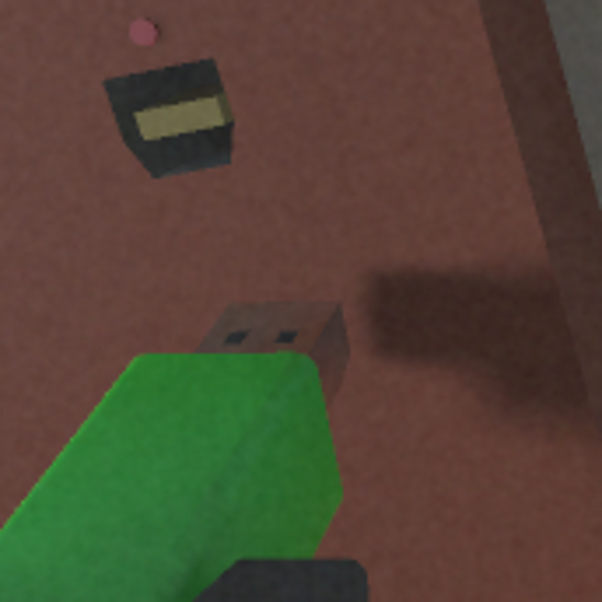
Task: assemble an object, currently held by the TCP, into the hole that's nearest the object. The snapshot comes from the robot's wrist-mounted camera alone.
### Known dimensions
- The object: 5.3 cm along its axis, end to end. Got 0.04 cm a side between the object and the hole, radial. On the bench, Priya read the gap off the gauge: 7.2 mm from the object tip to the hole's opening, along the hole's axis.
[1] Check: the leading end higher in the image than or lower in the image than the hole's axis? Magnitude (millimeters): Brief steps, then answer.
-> Leading end at (295, 343), hole at (175, 120)
Gap along the axis ≈ 7.2 mm
Pushed straight in, it lands at (328, 315)
Its miss has a component of 197.0 px down in the image
Scale that way ≈ 12.76 px/mm
Offset = 197.0 / 12.76 = 15.4 mm
Answer: lower, 15.4 mm
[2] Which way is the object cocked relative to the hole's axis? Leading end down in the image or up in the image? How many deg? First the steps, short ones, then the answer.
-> Leading end at (295, 343)
30 mm back along its center line: (142, 586)
If it were straight, that would be at (117, 497)
The difference has a component of 94.1 px down in the image
At about 15.64 px/mm, that's 94.1 / 15.64 = 6.0 mm
Its tail end leans asin(6.0 / 30) = 12° that way, so its leading end points up in the image
Answer: up, 12°
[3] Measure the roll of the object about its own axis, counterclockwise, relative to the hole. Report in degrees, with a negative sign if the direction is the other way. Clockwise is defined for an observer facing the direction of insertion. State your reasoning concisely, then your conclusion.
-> Across its leading end, its midline runs from (241, 344) to (349, 342)
Matched to the hole, that would run from (244, 352) to (347, 333)
So it's rolled about 11° clockwise
Answer: -11
